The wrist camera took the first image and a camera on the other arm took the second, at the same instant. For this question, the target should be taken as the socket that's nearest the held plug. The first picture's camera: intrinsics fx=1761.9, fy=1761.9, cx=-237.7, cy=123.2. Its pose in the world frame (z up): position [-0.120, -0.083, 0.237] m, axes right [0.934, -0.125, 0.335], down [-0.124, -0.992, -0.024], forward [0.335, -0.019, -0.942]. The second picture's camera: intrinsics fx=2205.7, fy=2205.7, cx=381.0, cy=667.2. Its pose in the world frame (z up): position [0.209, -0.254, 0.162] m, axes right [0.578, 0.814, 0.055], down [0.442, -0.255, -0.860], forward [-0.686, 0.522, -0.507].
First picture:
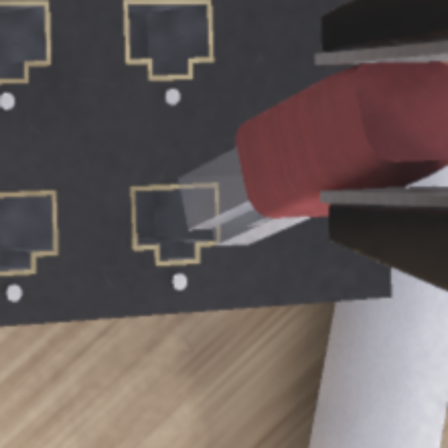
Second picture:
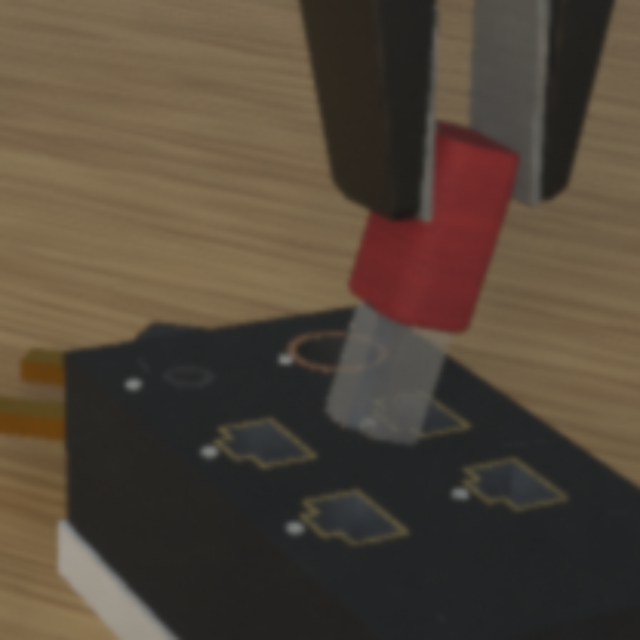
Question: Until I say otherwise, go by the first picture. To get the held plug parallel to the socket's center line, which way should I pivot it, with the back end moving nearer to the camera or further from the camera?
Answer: further
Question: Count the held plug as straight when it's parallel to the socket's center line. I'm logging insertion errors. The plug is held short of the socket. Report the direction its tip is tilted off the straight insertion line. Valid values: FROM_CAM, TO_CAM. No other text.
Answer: FROM_CAM
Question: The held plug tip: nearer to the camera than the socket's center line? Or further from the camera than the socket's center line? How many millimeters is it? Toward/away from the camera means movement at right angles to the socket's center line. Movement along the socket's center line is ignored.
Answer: nearer, 1.1 mm
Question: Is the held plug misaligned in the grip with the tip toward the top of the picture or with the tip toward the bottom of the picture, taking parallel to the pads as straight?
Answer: down
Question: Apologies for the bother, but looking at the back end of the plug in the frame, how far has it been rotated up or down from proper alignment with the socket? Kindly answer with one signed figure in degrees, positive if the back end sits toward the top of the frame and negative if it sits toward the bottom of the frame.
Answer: +16.2°
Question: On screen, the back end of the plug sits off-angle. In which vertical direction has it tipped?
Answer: Up
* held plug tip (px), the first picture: (222, 202)
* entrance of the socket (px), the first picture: (175, 216)
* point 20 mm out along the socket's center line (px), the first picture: (267, 220)
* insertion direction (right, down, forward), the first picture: [-0.33, 0.02, 0.94]
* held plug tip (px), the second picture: (370, 425)
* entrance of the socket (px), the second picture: (355, 517)
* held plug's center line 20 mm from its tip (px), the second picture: (418, 272)
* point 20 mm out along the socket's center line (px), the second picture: (363, 371)
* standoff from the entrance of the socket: 12.0 mm
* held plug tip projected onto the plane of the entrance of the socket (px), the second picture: (365, 511)
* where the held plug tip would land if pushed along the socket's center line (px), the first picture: (169, 200)
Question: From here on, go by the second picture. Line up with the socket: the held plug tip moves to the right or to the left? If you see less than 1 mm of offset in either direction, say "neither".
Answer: left
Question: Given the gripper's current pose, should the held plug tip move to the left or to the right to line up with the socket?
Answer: left
